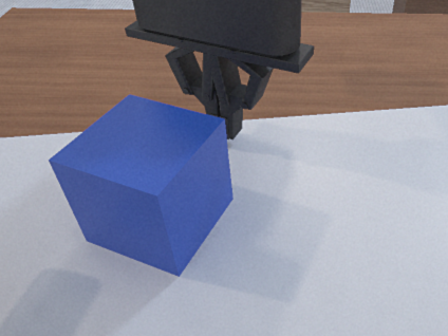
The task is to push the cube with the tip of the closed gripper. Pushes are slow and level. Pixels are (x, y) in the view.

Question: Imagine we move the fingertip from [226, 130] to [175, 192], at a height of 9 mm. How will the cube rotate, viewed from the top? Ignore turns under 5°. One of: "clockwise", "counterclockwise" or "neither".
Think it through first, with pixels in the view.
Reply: In the view, it goes mostly down.
The center of mass is at [153, 182]. Projected to the push's height, it's at [160, 208].
The push's line passes through the center of mass.
Pushing down, through the center of mass, slides it with almost no turn.
Answer: neither
